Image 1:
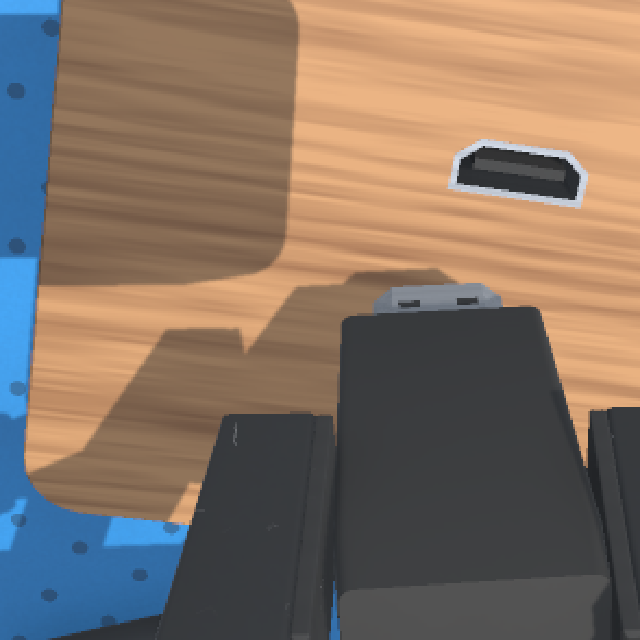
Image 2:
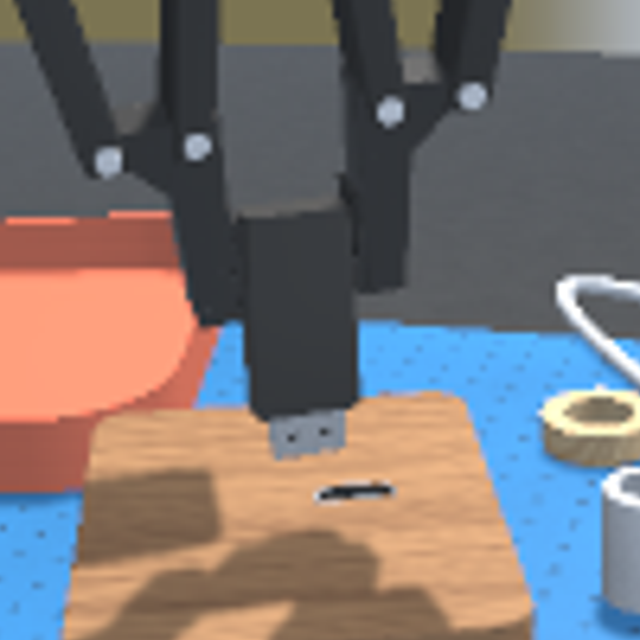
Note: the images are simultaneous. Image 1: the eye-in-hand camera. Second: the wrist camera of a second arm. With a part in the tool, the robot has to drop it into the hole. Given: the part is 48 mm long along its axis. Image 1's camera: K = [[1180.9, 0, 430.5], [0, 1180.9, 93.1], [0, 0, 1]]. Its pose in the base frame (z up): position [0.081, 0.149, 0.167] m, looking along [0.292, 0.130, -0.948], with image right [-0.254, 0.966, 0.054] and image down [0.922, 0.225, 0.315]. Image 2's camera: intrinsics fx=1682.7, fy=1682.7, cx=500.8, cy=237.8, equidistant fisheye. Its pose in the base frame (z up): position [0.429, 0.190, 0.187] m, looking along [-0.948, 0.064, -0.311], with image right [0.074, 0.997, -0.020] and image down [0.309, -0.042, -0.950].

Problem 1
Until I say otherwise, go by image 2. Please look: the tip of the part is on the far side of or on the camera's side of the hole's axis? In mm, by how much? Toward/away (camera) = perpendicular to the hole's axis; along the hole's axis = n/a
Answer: 11.1 mm to the camera's side
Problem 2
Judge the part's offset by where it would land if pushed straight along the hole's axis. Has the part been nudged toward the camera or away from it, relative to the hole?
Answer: Toward it
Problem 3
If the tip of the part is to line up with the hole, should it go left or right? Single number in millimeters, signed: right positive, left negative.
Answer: 8.8
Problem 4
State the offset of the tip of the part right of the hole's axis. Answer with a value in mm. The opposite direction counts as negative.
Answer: -8.8
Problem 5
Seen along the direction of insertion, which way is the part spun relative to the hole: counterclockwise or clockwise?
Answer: It's spun counterclockwise.
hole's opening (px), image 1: [520, 172]
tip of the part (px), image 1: [436, 302]
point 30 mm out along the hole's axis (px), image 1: [559, 290]
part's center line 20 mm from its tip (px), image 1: [449, 405]
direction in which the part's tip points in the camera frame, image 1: [-0.05, -0.32, 0.95]
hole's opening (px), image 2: [355, 491]
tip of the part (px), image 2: [307, 450]
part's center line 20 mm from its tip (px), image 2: [300, 352]
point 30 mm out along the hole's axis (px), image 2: [347, 352]
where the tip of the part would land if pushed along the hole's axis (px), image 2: [312, 520]
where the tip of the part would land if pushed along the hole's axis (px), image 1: [429, 242]
